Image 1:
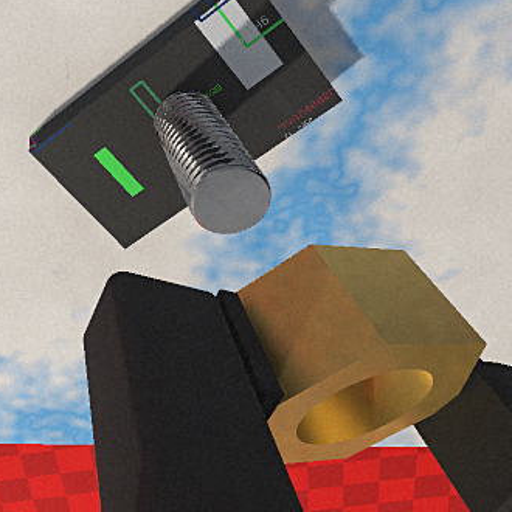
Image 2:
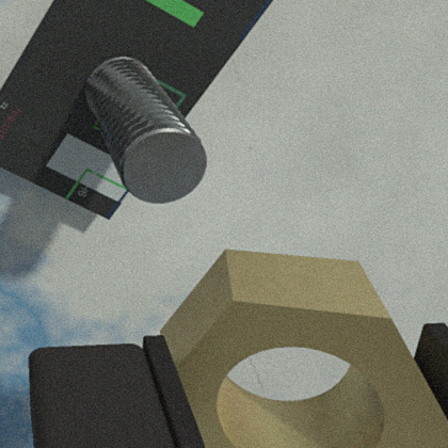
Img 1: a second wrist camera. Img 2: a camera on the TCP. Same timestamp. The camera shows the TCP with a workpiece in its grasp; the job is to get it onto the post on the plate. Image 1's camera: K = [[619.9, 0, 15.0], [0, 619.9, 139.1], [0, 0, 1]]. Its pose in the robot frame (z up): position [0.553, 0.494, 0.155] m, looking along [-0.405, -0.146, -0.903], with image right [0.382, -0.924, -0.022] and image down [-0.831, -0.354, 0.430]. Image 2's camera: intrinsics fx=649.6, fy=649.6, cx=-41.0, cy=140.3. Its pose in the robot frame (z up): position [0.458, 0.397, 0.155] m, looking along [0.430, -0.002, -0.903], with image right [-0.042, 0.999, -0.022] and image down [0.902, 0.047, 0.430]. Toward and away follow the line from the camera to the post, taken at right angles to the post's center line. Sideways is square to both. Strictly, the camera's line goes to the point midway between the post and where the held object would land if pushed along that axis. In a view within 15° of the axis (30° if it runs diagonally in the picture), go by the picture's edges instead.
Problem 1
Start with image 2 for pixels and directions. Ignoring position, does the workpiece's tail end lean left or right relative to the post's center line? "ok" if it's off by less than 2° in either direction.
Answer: left

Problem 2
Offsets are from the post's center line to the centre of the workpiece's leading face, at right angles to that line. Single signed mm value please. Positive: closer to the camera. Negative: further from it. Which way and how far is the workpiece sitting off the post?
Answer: -7.3

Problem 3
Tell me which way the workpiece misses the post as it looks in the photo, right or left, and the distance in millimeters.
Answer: Right, 1.7 millimeters

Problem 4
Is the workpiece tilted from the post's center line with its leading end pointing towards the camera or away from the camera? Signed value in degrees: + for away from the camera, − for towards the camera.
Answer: 17

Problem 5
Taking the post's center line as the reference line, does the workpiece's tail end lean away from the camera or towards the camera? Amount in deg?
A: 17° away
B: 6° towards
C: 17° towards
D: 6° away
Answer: C
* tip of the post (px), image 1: [231, 202]
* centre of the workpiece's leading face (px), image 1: [299, 310]
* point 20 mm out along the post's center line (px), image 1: [267, 265]
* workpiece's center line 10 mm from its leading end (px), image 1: [345, 380]
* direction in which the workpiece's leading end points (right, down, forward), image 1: [-0.20, -0.63, 0.75]
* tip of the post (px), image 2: [164, 168]
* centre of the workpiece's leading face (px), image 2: [280, 345]
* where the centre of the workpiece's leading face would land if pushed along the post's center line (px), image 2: [190, 193]
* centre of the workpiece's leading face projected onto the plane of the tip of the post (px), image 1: [219, 171]

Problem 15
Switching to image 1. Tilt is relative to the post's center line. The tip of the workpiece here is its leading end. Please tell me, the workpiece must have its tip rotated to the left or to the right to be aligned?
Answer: To the right.

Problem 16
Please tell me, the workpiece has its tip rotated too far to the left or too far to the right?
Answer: Too far to the left.

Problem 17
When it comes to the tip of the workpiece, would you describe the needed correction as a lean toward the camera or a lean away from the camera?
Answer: Away
